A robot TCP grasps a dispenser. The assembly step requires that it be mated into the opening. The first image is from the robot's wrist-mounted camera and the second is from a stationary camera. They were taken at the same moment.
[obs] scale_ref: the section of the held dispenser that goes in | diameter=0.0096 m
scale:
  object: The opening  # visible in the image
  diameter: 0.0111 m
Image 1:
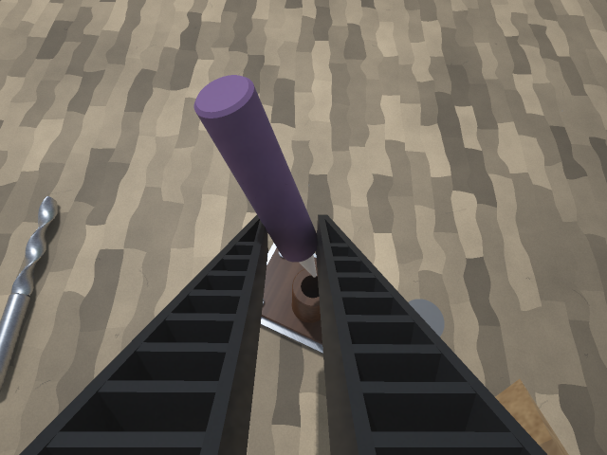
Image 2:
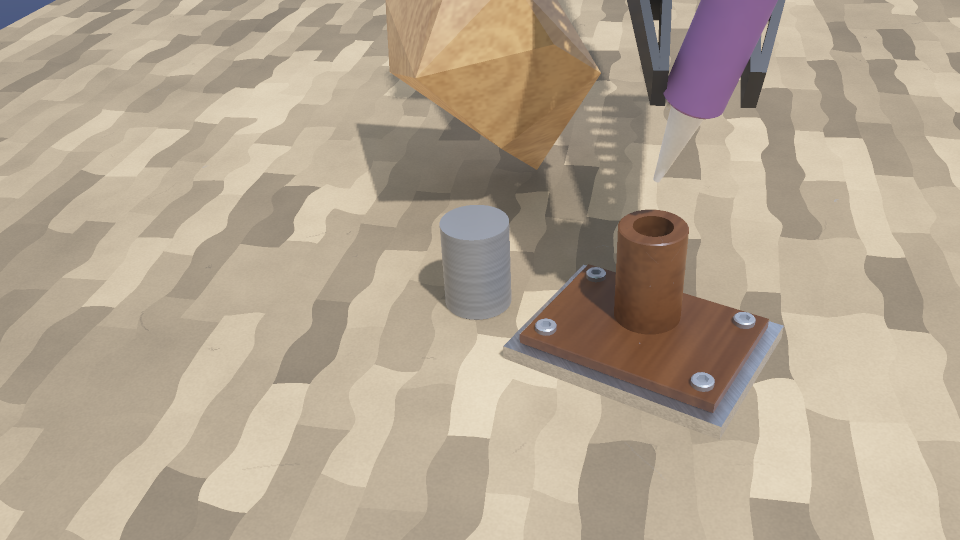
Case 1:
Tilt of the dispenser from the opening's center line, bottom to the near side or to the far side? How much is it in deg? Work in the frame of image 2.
Far side, 7 deg
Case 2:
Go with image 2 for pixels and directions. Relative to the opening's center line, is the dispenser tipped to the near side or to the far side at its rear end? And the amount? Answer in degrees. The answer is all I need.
Near side, 7 deg
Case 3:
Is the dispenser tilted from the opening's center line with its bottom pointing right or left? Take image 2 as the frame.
Left
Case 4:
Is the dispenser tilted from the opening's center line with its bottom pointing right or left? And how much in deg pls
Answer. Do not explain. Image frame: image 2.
Left, 17 deg
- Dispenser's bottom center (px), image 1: (314, 275)
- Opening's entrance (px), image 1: (312, 286)
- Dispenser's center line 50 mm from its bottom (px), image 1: (279, 206)
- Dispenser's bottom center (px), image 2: (656, 180)
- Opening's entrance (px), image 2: (653, 226)
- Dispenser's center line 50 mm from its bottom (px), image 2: (734, 10)
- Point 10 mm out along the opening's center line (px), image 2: (655, 193)
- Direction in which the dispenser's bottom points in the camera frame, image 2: [-0.22, 0.70, 0.67]
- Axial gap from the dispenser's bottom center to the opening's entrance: 1.43 cm
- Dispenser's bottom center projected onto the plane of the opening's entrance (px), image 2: (653, 226)
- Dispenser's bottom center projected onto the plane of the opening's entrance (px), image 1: (312, 286)
